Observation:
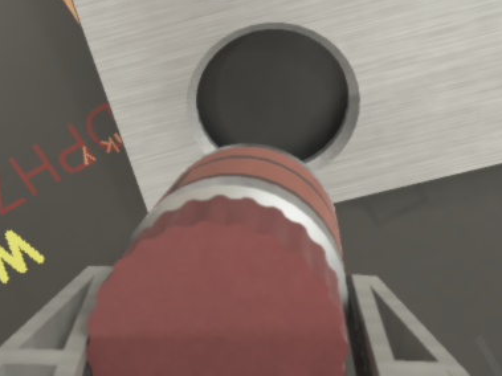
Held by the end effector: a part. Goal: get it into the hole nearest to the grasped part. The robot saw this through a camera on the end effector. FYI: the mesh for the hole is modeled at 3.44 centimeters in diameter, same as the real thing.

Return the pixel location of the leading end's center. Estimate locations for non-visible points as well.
(249, 227)
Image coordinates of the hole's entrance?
(273, 106)
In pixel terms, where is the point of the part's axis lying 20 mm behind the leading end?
(239, 265)
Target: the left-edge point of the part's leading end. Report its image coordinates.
(175, 231)
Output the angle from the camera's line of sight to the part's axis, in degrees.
18
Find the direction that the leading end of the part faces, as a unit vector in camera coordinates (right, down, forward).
[0.08, -0.05, 1.00]
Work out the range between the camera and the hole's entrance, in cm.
14.9 cm
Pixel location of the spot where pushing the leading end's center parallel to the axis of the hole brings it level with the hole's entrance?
(247, 159)
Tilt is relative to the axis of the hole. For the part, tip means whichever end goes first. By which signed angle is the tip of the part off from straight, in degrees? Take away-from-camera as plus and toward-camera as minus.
+16°
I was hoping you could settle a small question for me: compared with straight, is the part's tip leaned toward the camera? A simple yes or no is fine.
No
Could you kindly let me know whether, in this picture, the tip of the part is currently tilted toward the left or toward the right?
The tip is tilted toward the right.
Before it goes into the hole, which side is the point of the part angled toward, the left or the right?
It's angled toward the right.
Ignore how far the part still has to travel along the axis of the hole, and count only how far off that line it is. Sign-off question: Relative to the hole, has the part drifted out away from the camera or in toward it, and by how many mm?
Out away from the camera, 13 mm
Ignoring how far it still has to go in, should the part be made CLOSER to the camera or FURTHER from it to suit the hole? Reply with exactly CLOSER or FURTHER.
CLOSER
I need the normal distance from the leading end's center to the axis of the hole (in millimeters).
14
